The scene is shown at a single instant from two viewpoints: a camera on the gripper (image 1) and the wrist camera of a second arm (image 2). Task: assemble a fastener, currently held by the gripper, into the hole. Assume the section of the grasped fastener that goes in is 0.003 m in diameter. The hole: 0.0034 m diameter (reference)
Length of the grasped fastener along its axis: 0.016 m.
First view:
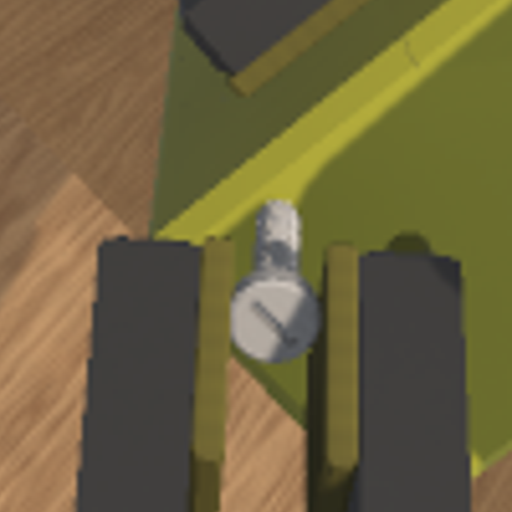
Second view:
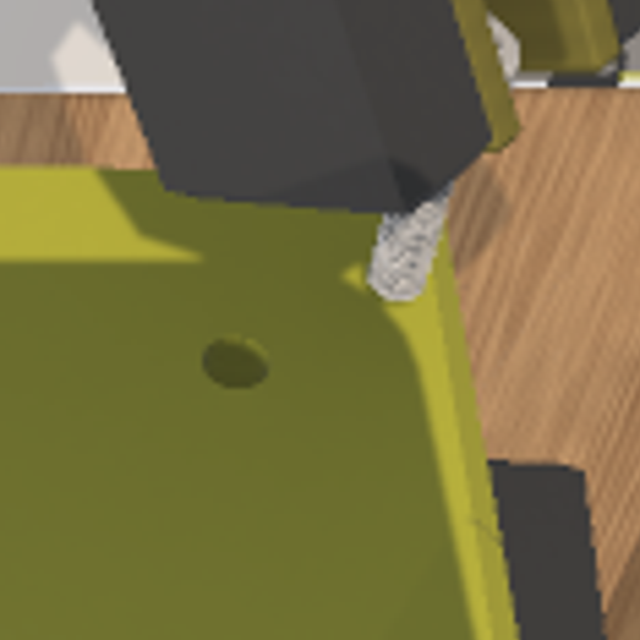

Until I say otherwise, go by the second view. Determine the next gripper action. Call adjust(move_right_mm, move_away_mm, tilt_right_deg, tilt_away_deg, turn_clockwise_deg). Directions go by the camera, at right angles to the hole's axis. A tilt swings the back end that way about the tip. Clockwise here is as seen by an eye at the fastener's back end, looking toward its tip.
adjust(-7.1, -6.6, -1, -1, 0)
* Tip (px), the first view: [277, 219]
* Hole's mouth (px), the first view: [408, 254]
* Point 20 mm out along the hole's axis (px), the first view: [434, 398]
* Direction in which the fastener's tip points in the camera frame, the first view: [0.05, -0.38, 0.93]
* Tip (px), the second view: [396, 281]
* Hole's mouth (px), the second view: [236, 362]
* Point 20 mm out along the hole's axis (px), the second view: [281, 56]
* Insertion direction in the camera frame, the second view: [-0.02, 0.66, 0.75]
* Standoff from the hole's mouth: 1.0 mm
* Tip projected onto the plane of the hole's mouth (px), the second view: [393, 294]
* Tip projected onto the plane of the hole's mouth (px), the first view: [277, 213]
